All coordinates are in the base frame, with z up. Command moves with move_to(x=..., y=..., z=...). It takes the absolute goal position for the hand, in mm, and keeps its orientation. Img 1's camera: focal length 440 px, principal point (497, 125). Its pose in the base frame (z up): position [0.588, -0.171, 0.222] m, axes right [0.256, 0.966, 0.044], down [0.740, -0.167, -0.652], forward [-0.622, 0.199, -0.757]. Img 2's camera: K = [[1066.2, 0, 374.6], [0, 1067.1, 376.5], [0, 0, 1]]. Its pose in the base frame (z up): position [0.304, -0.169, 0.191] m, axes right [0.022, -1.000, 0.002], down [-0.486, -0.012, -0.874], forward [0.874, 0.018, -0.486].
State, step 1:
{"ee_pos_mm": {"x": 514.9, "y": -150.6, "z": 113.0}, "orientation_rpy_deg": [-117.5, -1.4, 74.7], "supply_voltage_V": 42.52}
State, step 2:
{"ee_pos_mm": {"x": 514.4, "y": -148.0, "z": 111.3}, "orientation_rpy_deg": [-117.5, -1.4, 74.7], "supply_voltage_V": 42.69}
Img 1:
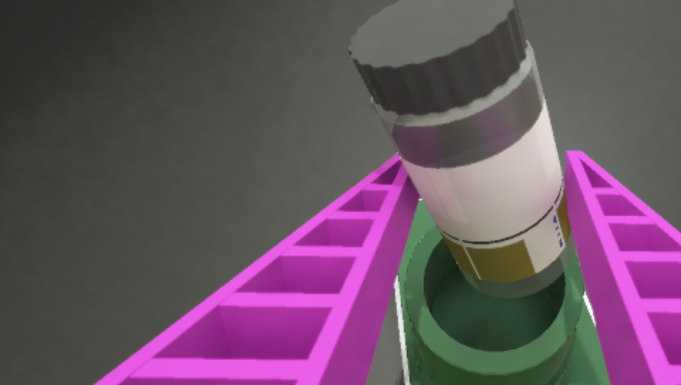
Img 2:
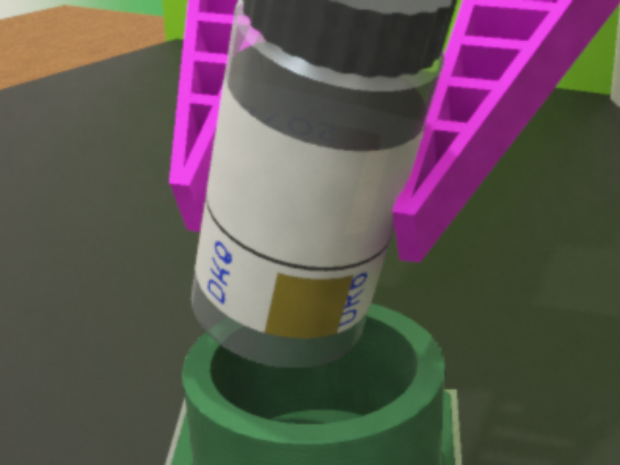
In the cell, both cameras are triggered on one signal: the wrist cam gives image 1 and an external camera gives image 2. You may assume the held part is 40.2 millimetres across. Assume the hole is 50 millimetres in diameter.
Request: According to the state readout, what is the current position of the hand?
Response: {"x": 514.4, "y": -148.0, "z": 111.3}

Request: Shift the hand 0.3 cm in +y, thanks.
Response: move_to(x=514.4, y=-145.0, z=111.3)

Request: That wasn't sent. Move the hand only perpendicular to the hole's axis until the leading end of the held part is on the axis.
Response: move_to(x=516.2, y=-156.0, z=111.5)

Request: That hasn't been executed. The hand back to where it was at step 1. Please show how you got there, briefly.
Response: Now at {"x": 514.4, "y": -148.0, "z": 111.3}
Move by {"x": 0.5, "y": -2.6, "z": 1.7}
x: 514.4 + 0.5 = 514.9
y: -148.0 - 2.6 = -150.6
z: 111.3 + 1.7 = 113.0
Final answer: move_to(x=514.9, y=-150.6, z=113.0)
